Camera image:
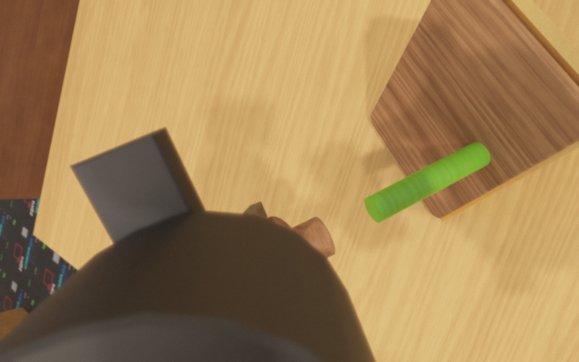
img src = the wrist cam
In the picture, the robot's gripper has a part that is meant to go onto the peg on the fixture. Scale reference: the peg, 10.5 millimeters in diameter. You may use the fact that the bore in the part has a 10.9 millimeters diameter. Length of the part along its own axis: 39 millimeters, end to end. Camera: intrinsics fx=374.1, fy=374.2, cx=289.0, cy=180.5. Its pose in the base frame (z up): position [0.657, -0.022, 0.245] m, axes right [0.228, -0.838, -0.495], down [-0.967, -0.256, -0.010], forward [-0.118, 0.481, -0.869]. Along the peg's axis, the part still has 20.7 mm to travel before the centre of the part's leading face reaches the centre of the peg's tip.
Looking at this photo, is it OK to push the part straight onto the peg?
Yes. It's lined up and straight, so guide it straight on.
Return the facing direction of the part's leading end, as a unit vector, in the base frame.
[0.56, -0.53, -0.63]
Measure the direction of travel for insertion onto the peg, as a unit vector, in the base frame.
[0.58, -0.53, -0.62]
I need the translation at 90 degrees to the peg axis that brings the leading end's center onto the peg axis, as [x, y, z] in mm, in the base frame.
[0.0, 0.0, 0.0]
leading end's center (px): (324,235)
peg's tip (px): (372,210)
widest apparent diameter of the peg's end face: 28 px
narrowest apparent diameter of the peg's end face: 11 px
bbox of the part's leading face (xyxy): [314, 216, 335, 254]
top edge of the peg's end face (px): (365,197)
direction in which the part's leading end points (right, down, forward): [0.89, -0.40, 0.22]
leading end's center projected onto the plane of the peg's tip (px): (372,210)
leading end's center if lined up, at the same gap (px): (324,235)
